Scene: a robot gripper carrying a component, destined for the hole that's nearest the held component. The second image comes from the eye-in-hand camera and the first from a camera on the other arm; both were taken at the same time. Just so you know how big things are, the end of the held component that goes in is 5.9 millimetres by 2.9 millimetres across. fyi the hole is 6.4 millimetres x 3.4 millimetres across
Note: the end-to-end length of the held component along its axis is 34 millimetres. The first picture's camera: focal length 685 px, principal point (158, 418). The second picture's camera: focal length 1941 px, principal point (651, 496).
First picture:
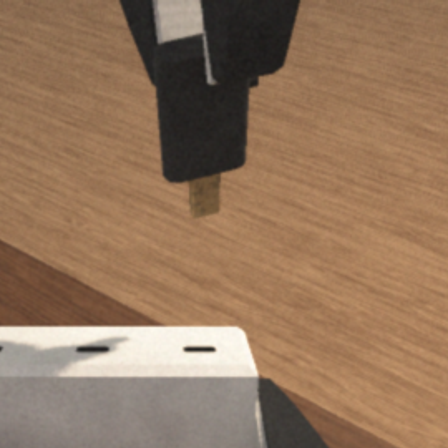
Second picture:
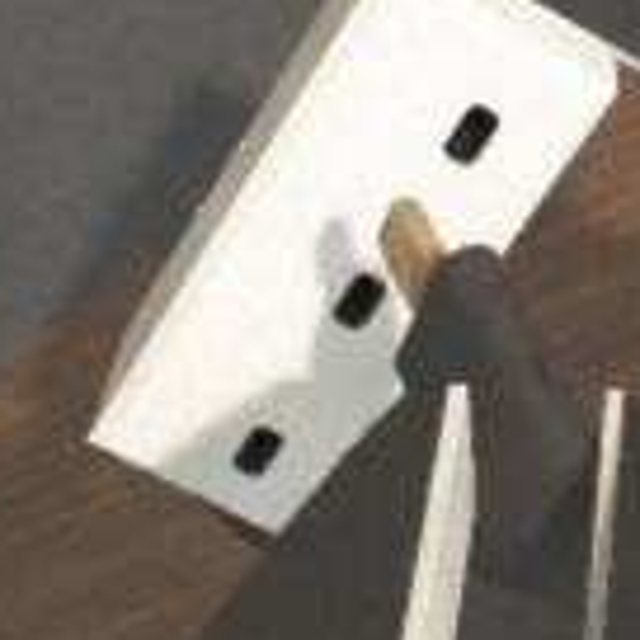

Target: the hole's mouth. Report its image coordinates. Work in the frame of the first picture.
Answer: (199, 349)
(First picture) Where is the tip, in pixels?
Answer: (204, 211)
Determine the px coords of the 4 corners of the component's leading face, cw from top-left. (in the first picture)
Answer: (188, 210), (216, 203), (221, 212), (193, 219)
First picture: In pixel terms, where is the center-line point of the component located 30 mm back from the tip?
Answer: (202, 70)
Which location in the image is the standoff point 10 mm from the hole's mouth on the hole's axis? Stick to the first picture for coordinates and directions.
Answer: (200, 303)
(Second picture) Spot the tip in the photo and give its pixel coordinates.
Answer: (396, 220)
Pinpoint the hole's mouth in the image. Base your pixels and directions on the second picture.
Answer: (471, 135)
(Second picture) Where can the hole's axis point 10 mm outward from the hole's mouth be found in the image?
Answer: (468, 179)
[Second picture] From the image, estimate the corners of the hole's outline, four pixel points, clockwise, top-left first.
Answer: (474, 102), (502, 119), (469, 168), (440, 151)
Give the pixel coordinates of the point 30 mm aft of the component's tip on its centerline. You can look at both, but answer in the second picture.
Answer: (535, 483)
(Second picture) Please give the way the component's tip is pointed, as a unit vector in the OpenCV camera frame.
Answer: [-0.43, -0.77, 0.47]
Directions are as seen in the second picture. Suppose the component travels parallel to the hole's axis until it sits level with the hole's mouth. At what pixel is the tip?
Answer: (414, 94)
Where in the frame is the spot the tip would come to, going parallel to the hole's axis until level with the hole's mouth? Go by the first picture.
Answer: (201, 337)
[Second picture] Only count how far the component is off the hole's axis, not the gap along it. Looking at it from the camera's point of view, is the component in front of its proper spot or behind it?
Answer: front
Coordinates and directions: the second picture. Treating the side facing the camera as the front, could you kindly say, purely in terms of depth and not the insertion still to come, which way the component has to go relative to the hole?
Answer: Toward the back
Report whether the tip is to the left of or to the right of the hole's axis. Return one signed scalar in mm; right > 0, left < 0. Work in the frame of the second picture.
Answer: -6
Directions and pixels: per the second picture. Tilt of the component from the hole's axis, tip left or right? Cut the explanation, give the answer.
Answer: Left
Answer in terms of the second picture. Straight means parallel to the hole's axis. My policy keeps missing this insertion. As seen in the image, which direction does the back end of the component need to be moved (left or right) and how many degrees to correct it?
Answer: Left, 27 degrees
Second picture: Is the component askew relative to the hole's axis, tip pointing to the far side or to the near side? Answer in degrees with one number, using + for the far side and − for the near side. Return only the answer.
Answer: -19
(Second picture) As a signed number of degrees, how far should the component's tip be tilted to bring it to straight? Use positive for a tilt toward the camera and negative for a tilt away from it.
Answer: -19°
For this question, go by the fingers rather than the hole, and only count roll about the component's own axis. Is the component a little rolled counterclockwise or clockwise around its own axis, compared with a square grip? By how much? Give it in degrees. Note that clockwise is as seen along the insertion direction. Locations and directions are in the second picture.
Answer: Clockwise, 26°
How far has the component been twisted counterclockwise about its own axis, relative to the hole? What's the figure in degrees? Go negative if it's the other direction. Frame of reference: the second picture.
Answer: 14
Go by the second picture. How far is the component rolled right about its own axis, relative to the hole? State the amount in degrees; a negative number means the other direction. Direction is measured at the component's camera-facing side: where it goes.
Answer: -14
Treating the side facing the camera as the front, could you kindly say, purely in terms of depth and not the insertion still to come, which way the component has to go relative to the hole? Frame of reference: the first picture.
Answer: Toward the front
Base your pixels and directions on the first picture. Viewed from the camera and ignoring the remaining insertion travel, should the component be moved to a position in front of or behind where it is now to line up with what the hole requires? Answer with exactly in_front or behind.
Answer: in_front
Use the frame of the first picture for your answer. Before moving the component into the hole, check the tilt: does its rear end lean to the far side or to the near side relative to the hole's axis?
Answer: Near side
